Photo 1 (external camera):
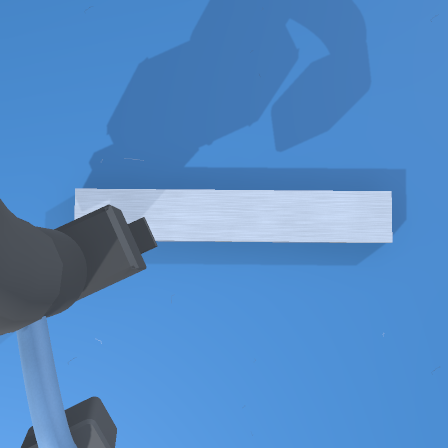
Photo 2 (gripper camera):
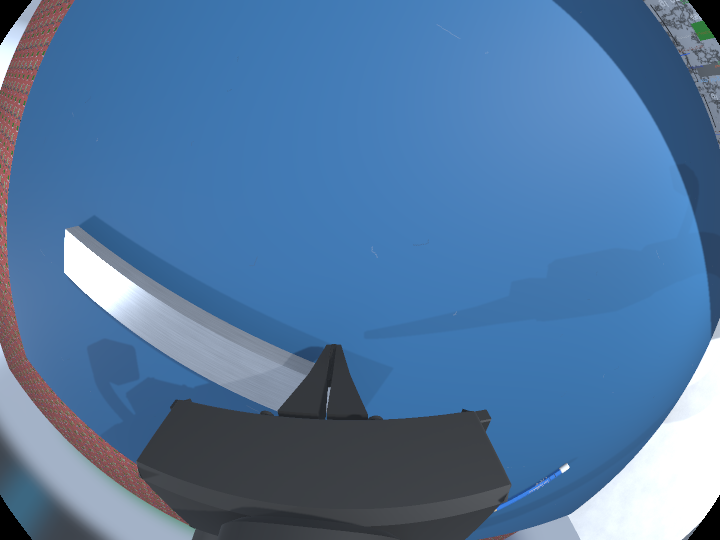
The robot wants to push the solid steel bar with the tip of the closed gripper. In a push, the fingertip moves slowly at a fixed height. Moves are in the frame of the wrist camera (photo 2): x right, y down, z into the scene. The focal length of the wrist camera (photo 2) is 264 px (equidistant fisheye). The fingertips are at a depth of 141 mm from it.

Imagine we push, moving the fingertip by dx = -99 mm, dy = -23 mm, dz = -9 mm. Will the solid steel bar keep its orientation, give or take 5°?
Yes.

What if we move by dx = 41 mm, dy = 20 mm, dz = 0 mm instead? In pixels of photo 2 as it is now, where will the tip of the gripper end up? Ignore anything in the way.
(407, 379)
